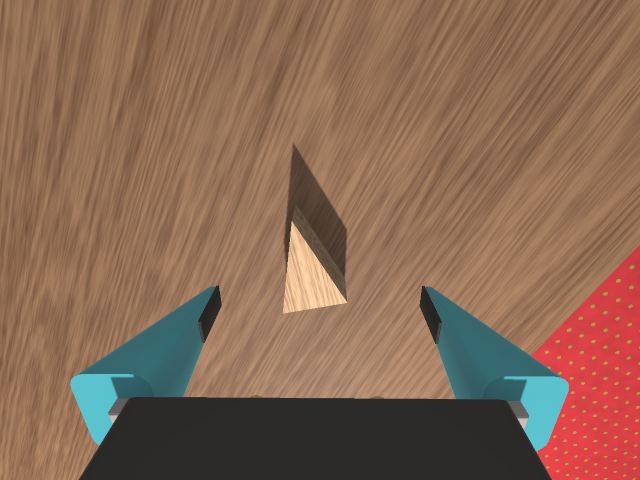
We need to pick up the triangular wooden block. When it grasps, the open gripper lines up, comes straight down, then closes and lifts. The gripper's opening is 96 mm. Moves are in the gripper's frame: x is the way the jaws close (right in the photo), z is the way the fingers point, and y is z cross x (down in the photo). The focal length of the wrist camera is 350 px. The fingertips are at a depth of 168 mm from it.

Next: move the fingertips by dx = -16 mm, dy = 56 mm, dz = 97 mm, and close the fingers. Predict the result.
It's held firmly, and lifts cleanly.

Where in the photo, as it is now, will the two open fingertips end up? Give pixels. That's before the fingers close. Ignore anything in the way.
(242, 286) and (362, 286)

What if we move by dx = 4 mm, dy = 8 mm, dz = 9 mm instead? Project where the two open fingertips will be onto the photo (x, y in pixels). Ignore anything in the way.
(234, 298) and (422, 299)

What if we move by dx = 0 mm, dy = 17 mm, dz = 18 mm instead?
(233, 302) and (409, 303)
